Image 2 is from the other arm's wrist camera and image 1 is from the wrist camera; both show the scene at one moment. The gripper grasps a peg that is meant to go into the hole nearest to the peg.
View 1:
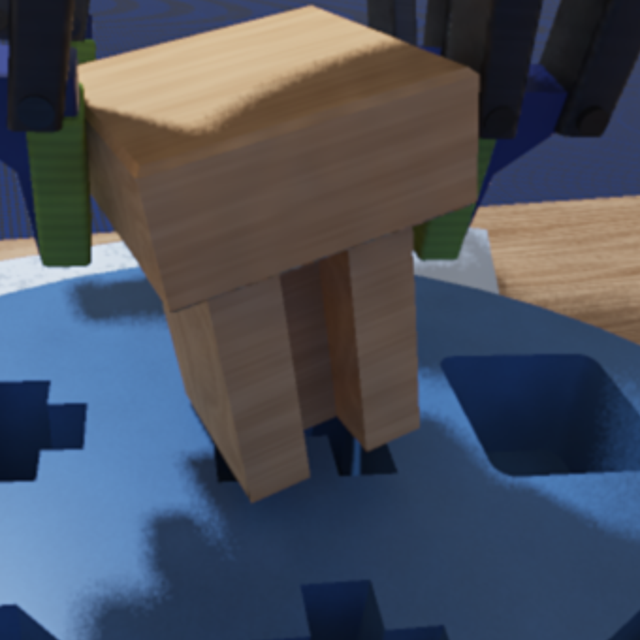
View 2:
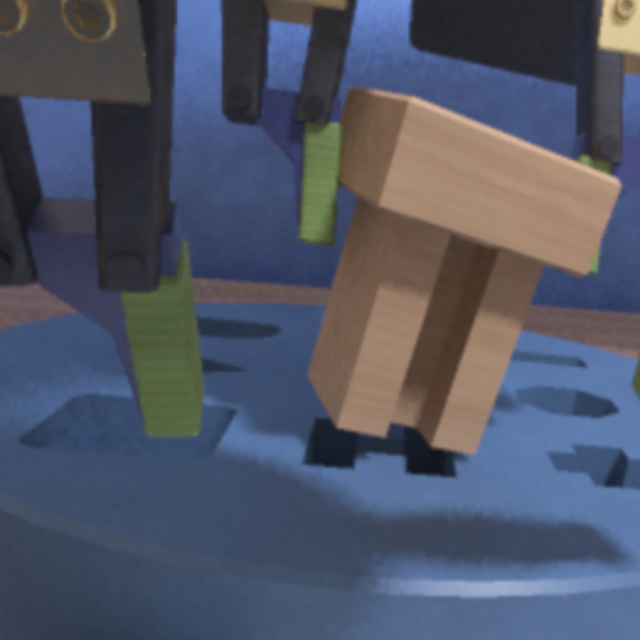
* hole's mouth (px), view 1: (295, 417)
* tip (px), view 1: (296, 409)
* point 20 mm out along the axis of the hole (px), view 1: (304, 337)
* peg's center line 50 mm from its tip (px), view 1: (260, 176)
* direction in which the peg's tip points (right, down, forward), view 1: [0.12, 0.81, 0.58]
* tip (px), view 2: (388, 413)
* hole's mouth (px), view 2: (381, 445)
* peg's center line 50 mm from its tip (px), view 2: (454, 209)
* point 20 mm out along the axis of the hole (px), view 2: (388, 364)
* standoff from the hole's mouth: 7 mm
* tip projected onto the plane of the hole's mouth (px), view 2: (386, 439)
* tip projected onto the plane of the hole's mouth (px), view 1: (293, 435)
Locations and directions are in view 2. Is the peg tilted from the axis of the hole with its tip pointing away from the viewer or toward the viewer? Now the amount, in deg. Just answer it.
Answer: 0°
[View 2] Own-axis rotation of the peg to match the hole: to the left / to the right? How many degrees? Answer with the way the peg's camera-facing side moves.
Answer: left, 17°
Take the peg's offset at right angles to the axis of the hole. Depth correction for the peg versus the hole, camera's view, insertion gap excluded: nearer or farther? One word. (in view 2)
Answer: nearer
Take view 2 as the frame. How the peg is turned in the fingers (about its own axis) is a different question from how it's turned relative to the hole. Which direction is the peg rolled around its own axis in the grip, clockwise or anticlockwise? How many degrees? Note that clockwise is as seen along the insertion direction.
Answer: anticlockwise, 15°
